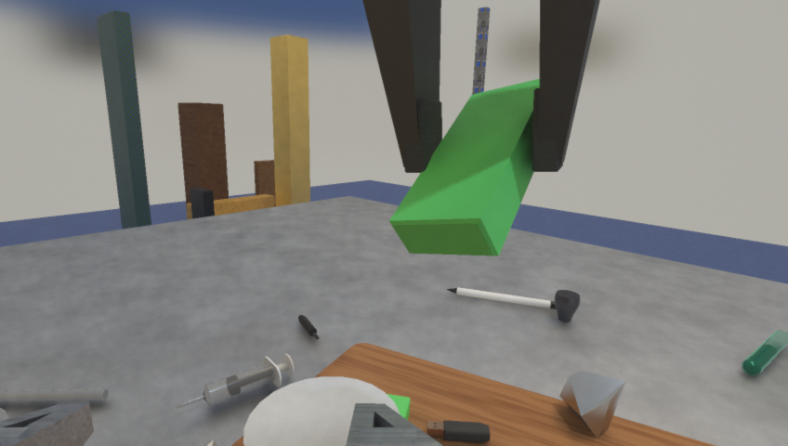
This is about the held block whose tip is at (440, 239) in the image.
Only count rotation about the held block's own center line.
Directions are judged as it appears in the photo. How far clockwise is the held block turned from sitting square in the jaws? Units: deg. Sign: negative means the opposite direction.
-13.3
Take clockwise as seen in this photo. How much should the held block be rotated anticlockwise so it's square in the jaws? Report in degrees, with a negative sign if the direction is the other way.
-13.3
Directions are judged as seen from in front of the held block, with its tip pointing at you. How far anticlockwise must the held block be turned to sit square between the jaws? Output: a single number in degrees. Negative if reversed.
-13.3
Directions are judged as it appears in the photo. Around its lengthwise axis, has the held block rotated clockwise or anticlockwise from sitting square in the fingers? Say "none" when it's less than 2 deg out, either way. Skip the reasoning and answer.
Anticlockwise
